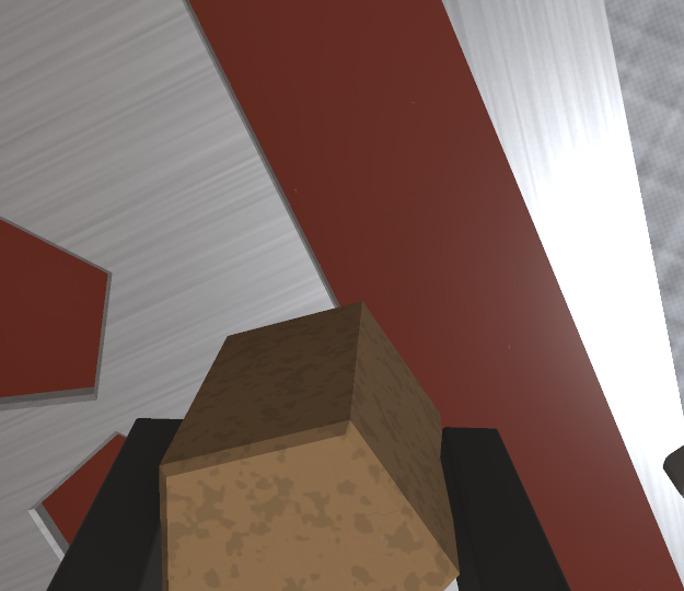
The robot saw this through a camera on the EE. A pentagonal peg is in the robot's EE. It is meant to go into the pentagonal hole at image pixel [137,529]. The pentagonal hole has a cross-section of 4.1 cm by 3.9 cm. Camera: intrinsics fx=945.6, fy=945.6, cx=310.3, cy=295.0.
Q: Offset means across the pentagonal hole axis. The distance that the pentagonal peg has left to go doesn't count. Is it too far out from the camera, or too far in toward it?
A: Too far in toward the camera, 42.5 mm.

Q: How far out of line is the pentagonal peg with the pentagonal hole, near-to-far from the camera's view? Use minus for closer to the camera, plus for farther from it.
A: -42.5 mm

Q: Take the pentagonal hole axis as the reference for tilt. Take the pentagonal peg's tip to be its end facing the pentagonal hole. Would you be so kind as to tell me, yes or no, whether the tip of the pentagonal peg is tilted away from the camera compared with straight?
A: Yes

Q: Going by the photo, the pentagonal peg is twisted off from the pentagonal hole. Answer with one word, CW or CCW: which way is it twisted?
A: CW

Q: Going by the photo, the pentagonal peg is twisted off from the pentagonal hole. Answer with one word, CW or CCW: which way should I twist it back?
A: CCW

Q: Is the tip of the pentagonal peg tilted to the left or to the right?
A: The tip is tilted to the right.

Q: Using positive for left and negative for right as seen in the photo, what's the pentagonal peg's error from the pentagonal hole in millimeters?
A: -29.7 mm

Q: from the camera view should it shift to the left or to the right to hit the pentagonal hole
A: to the left
